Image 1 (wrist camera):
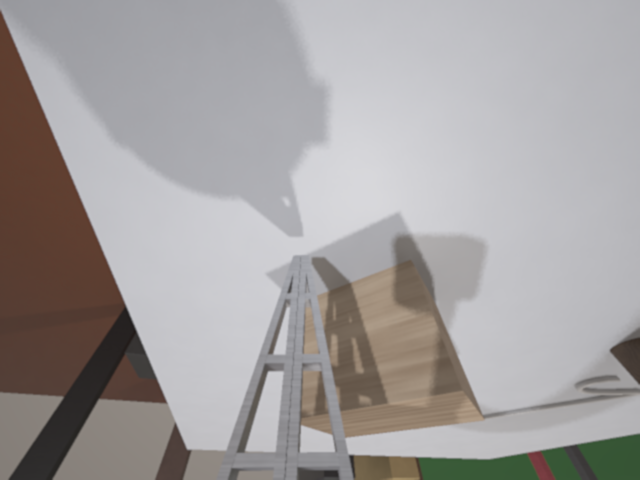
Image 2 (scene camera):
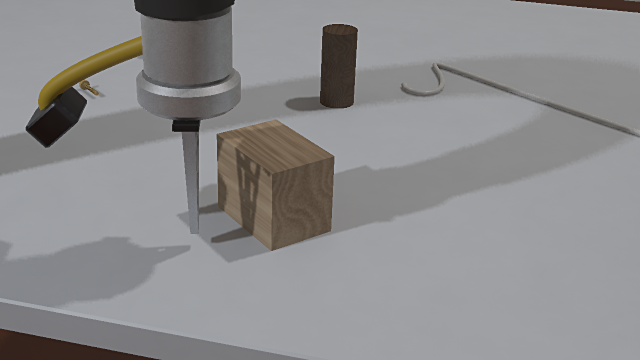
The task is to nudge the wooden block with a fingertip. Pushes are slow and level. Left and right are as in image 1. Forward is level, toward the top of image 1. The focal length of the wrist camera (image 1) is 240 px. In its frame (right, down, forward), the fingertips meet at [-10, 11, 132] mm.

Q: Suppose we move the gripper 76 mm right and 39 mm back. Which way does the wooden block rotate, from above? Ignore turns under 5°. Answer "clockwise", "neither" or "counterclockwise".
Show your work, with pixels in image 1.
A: The push goes from [301, 259] to [419, 299].
In image 1, it goes mostly right.
The center of mass is at [375, 352]. Projected to the push's height, it's at [369, 321].
The push's line passes above the center of mass.
Pushing right, above the center of mass, turns it clockwise.
Answer: clockwise

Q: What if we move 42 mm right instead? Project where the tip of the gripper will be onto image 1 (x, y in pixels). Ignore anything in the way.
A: [378, 258]

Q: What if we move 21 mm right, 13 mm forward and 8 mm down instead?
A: [340, 230]
